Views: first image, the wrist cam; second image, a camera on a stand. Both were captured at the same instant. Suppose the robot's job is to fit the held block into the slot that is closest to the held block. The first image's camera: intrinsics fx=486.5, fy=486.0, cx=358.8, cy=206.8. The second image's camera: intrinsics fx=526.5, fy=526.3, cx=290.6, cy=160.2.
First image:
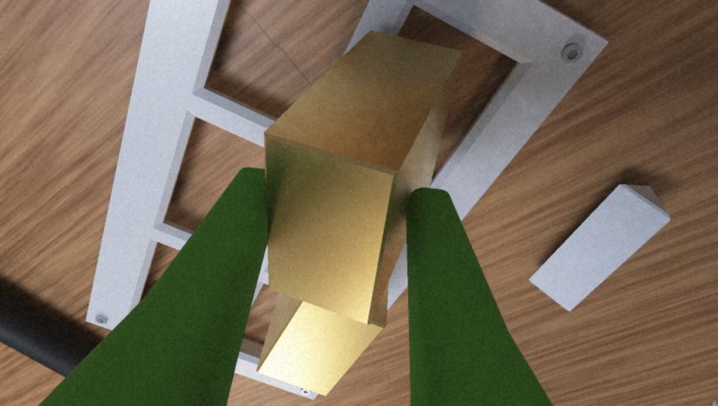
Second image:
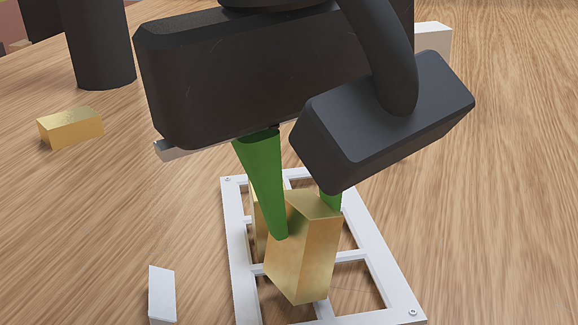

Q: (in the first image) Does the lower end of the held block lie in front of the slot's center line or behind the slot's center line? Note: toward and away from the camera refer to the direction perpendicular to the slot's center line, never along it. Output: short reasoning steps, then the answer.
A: The first image: leading end at (403, 111), slot at (420, 112)
The second image: leading end at (293, 284), slot at (284, 293)
Let g be the gap along the axis, d the offset away from the first image's camera, and s the offset to the right in the first image
s ≈ -4.1 mm
In the first image it looks -0.5 mm out along the axis: 0.44 g + 0.9 d + 0.03 s = -0.5
In the second image it looks 4.1 mm out along the axis: 0.74 g + 0.55 d - 0.4 s = 4.1
Solving: g = 5.7 mm, d = -3.2 mm
Answer: In front
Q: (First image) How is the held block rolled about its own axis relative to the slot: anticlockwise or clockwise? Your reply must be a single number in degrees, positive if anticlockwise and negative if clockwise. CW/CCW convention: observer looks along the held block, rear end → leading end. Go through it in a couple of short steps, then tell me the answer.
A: Across its leading end, its midline runs from (365, 100) to (443, 121)
Matched to the slot, that would run from (368, 88) to (438, 133)
So it's rolled about 20° anticlockwise
Answer: 20
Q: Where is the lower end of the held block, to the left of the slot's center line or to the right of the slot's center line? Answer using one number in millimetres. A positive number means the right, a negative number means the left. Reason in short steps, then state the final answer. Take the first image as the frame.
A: Leading end at (403, 111), slot at (420, 112)
Gap along the axis ≈ 5.7 mm
Pushed straight in, it lands at (404, 100)
Its miss has a component of 16.9 px to the left
Scale that way ≈ 4.15 px/mm
Offset = 16.9 / 4.15 = 4.1 mm
Answer: -4.1
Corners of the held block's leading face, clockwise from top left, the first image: (373, 32), (460, 52), (429, 178), (358, 158)
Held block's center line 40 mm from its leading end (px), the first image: (340, 212)
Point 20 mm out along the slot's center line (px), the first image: (421, 154)
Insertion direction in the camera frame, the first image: [0.09, -0.60, 0.79]
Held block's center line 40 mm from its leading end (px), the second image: (306, 216)
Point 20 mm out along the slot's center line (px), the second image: (282, 264)
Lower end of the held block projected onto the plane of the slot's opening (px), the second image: (293, 293)
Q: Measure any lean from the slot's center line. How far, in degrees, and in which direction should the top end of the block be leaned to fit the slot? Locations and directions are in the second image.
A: 12° to the left
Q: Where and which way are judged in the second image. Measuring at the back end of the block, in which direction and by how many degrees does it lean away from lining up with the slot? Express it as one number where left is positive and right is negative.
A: -12°
